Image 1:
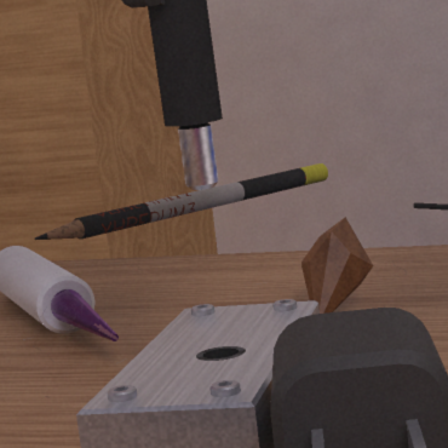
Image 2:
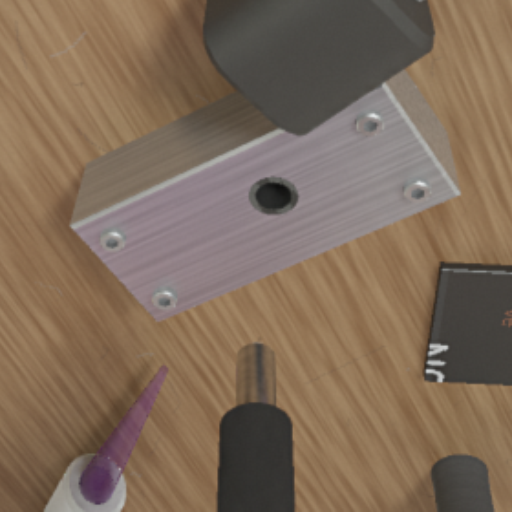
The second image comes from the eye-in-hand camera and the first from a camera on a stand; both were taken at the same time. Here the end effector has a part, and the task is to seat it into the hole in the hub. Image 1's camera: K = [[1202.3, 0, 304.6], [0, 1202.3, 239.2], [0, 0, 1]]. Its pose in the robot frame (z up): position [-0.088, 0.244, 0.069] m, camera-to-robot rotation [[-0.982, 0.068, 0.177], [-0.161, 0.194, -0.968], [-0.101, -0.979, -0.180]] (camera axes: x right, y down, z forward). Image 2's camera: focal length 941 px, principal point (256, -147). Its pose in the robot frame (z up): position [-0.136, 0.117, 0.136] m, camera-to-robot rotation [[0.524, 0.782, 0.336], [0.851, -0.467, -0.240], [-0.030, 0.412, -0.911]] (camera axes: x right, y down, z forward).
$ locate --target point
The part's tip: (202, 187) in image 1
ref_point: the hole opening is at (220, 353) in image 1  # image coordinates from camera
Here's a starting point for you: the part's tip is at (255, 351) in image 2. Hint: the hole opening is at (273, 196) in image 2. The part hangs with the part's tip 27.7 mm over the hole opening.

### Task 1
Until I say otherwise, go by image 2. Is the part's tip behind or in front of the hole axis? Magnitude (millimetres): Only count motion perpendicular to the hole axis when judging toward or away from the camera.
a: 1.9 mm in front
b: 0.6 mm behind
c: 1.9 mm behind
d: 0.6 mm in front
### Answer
c
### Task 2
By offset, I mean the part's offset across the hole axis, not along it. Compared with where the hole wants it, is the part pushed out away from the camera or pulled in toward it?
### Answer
Pushed out
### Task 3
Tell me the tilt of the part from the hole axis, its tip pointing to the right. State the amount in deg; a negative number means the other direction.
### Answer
-2
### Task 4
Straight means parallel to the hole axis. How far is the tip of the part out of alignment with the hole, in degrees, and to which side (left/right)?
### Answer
2 degrees, left
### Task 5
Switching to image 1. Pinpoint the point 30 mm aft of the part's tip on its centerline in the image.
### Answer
(177, 4)
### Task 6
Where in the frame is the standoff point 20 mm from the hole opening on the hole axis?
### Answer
(207, 236)
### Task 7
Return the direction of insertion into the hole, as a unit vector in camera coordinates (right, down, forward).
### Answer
[0.10, 0.98, 0.18]
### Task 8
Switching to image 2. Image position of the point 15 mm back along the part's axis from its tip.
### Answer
(255, 457)
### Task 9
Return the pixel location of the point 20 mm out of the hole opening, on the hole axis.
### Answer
(271, 296)
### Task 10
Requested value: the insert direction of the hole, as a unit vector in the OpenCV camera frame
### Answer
[0.03, -0.41, 0.91]
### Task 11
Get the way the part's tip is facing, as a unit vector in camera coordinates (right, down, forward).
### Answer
[0.00, -0.41, 0.91]
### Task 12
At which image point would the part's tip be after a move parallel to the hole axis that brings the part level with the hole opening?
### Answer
(260, 204)
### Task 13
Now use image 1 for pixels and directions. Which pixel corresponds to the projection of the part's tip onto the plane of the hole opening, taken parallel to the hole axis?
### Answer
(221, 349)
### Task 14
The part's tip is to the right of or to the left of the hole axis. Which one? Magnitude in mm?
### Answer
Right, 0.3 mm
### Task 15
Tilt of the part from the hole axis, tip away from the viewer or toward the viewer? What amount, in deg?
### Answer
Away, 1°
